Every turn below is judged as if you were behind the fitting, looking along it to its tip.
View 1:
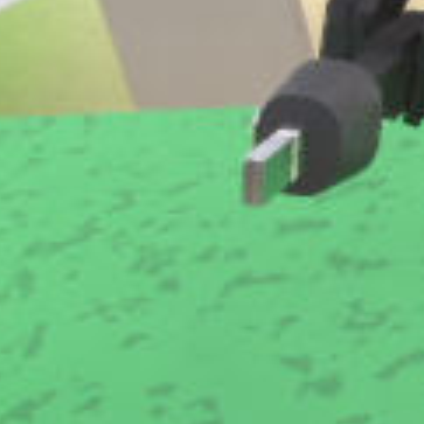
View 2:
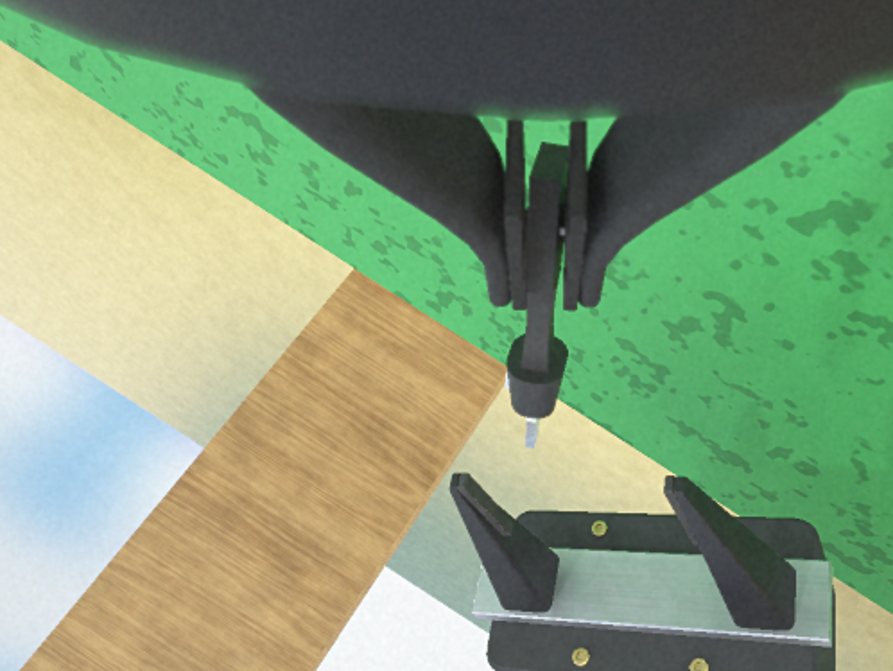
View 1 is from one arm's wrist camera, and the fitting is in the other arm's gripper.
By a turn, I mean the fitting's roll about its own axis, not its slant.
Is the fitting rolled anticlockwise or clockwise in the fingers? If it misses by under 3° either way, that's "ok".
clockwise
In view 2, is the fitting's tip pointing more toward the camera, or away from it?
away
